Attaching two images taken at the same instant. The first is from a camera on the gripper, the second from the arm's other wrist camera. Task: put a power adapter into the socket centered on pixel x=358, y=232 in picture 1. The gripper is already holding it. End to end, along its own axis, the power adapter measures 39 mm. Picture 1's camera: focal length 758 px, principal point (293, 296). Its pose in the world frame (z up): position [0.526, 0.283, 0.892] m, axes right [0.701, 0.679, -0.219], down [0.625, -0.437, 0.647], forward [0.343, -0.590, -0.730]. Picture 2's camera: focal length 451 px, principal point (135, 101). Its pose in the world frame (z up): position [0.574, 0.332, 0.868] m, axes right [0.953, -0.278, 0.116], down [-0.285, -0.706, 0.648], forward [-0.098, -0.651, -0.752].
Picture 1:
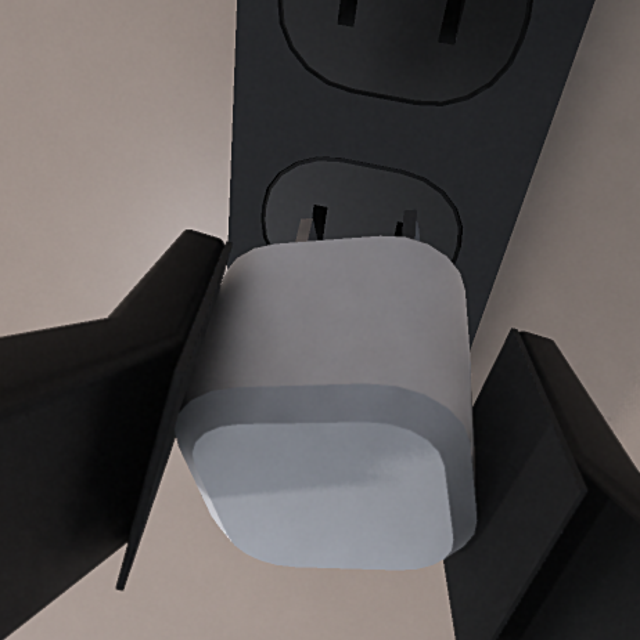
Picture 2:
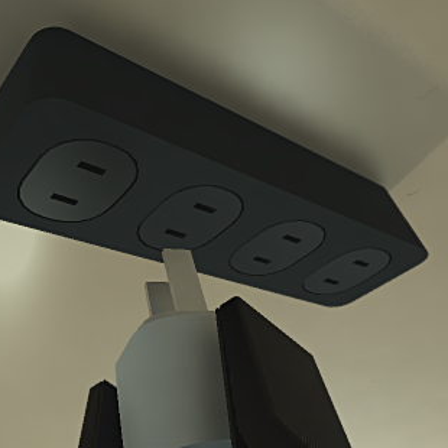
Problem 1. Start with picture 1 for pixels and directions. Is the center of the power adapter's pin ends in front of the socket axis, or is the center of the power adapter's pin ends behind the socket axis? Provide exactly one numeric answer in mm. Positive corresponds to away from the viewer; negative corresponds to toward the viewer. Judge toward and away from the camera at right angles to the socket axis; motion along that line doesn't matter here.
-12.6
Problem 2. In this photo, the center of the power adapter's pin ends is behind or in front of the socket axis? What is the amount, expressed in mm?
12.6 mm in front
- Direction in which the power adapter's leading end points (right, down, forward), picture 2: [-0.16, -0.60, 0.79]
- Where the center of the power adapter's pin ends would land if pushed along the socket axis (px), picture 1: (379, 163)
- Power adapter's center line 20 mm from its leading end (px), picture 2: (187, 358)
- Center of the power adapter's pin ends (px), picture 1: (361, 233)
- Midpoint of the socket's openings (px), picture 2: (189, 221)
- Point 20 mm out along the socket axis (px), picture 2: (207, 293)
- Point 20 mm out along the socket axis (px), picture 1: (335, 320)
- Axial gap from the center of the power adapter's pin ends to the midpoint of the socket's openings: 16.7 mm
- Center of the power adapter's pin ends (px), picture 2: (166, 266)
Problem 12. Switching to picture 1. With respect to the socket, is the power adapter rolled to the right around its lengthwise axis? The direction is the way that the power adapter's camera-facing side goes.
No
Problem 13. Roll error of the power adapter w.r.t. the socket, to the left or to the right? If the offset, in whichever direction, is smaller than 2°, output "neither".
Left
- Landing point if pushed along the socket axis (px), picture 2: (155, 206)
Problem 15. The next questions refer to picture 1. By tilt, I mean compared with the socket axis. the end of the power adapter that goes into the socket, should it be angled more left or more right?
right
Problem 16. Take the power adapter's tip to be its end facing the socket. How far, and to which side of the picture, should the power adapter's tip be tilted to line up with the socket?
4° to the right
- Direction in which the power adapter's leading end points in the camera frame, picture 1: [0.15, -0.66, 0.74]
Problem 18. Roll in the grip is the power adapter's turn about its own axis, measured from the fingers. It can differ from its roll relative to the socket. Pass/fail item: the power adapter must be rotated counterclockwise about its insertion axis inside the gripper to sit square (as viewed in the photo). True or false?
False
